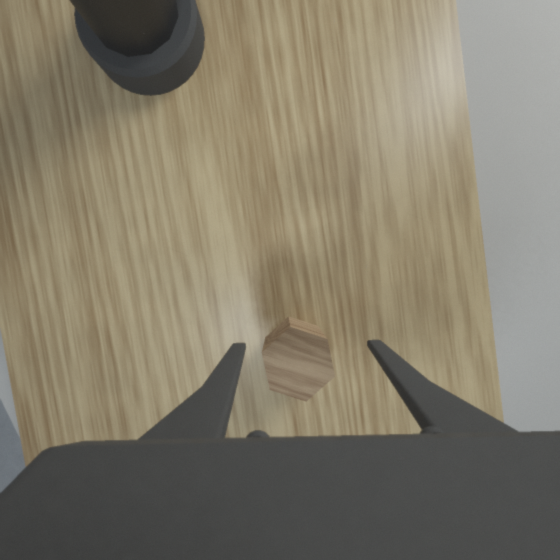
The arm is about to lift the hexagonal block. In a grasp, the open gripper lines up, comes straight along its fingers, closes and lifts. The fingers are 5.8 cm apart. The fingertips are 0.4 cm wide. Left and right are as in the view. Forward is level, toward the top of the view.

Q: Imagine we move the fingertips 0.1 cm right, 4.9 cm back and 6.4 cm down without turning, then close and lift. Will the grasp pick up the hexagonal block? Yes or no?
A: No

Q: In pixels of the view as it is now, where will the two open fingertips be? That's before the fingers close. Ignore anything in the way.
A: [260, 381] and [335, 379]

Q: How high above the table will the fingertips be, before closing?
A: 1.6 cm
